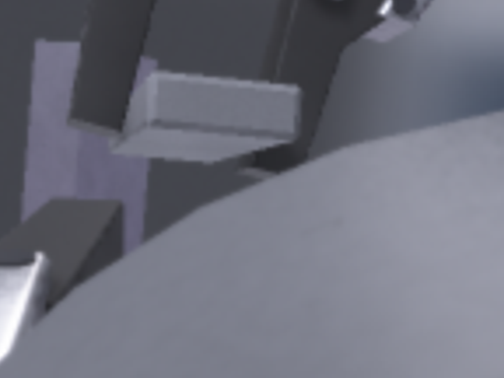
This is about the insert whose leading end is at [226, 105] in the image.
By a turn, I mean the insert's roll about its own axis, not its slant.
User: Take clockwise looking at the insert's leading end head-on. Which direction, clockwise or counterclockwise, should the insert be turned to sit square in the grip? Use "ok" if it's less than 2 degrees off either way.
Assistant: Clockwise
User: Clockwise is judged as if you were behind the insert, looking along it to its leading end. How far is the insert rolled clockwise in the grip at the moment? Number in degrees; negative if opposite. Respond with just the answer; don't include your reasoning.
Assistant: 10
